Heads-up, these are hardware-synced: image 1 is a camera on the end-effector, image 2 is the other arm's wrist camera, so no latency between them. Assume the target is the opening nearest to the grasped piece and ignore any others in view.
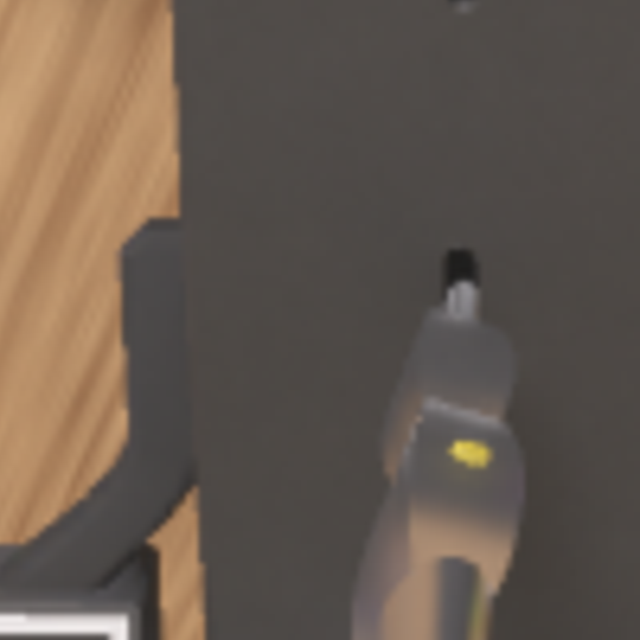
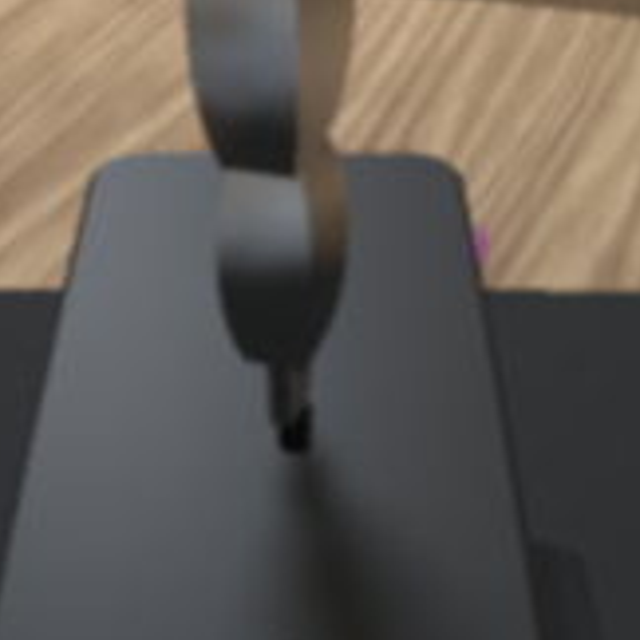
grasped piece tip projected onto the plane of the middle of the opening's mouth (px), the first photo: [454, 299]
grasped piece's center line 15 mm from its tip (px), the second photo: [283, 228]
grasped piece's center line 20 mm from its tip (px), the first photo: [444, 452]
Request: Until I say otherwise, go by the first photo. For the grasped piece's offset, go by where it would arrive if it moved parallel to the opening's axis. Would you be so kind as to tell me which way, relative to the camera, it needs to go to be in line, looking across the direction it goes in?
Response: Toward the camera
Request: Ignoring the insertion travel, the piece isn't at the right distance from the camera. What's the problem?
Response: It's too far from the camera.
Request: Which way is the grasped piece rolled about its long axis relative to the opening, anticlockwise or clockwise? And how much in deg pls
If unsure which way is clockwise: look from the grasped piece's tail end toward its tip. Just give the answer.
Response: clockwise, 19.0°
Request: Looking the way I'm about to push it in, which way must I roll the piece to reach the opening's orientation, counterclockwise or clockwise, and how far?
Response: Counterclockwise, 19.0°.
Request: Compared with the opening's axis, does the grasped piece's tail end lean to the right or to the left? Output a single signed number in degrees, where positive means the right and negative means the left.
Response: -1.5
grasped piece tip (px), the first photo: [454, 315]
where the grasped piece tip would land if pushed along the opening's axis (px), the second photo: [290, 432]
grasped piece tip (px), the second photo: [290, 404]
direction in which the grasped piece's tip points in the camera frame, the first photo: [0.04, -0.51, 0.86]
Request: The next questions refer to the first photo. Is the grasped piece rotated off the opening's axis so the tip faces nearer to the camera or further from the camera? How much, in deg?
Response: nearer, 0.1°
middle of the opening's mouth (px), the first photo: [459, 288]
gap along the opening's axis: 2.6 mm
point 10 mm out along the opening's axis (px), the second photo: [294, 314]
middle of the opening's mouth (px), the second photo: [295, 425]
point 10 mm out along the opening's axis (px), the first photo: [458, 351]
